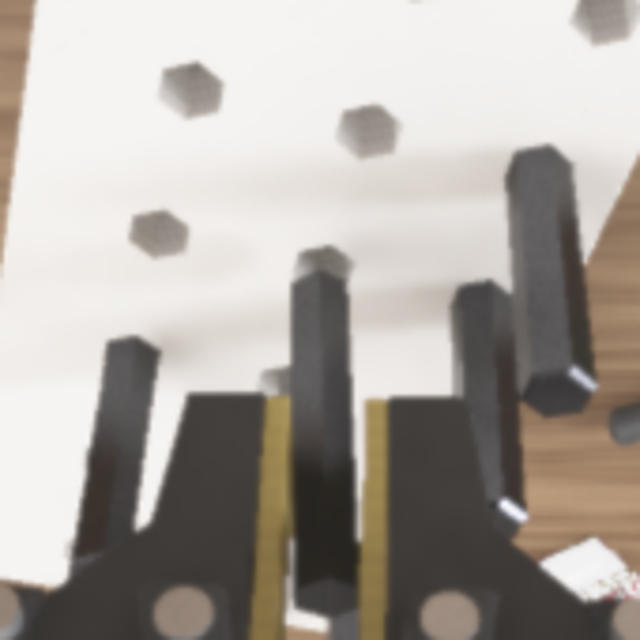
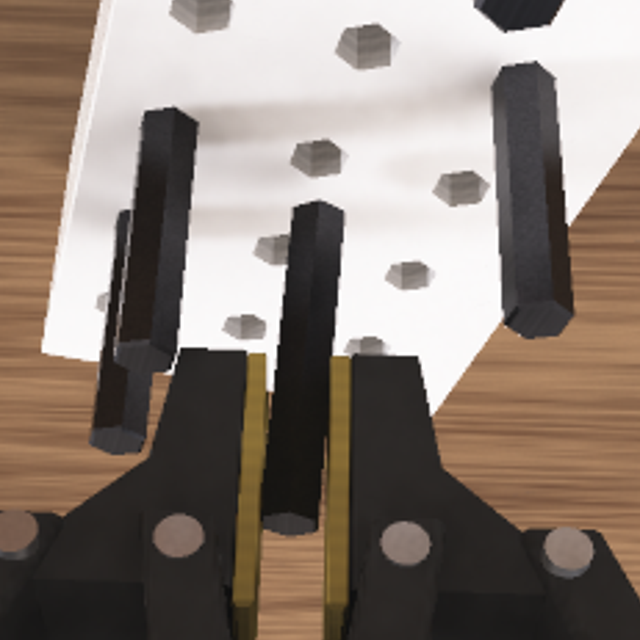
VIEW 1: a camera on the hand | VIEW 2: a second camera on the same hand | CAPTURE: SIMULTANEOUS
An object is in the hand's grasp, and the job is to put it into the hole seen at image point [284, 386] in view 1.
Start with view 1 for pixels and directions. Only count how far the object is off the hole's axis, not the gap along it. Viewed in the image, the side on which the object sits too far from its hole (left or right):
Right
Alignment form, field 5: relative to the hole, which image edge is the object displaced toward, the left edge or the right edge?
Right edge
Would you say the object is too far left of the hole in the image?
No
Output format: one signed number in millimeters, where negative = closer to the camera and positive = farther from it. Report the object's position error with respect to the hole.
-20.6
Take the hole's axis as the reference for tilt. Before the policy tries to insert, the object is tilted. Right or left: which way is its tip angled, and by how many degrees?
Left, 3 degrees
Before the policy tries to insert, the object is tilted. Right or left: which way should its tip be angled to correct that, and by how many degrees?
Right, 3 degrees
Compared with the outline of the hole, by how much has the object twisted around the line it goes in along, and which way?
Anticlockwise, 14°.
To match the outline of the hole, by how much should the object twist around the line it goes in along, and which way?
Clockwise, 14°.
